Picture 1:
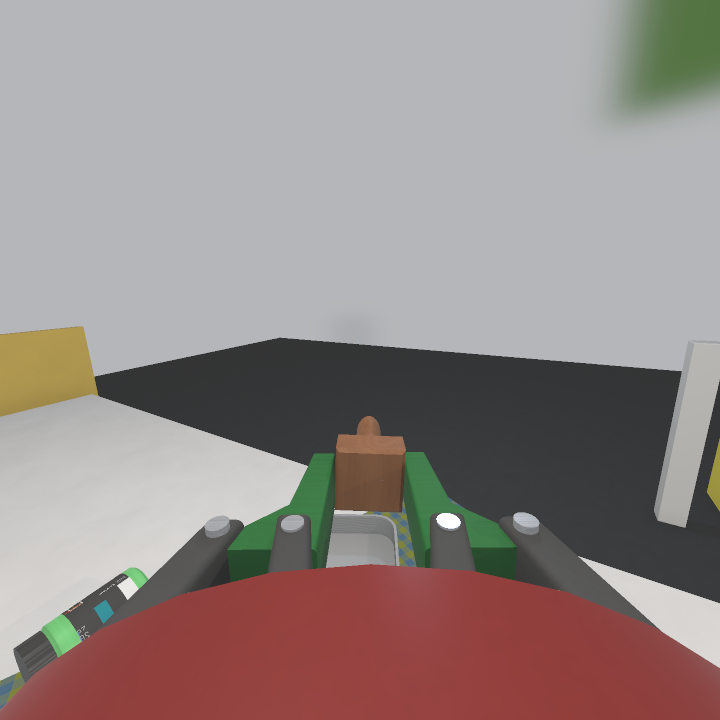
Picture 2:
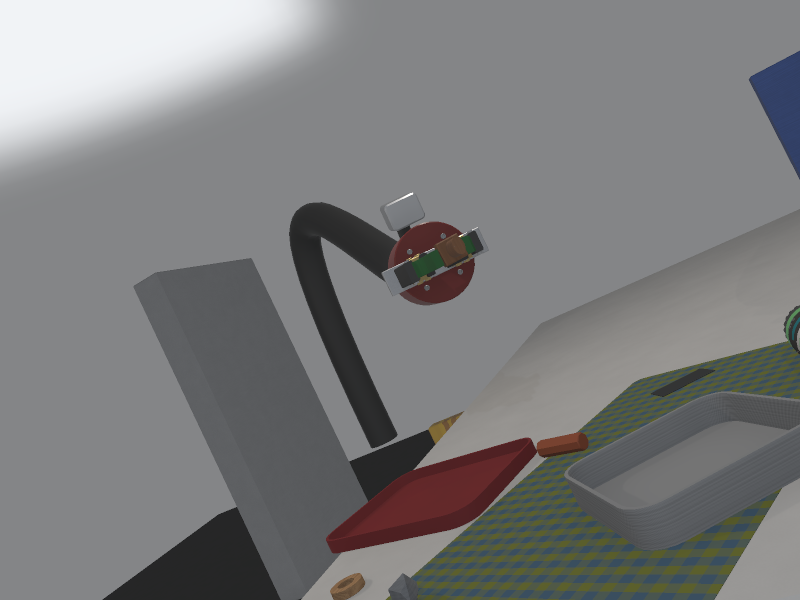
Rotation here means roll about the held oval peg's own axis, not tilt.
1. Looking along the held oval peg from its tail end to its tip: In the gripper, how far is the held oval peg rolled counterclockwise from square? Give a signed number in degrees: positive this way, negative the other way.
-3
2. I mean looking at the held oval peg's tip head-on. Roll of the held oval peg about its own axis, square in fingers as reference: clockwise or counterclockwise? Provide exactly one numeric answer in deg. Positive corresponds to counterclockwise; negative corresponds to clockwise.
3
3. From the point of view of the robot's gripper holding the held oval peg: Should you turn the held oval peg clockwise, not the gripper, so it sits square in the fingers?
No
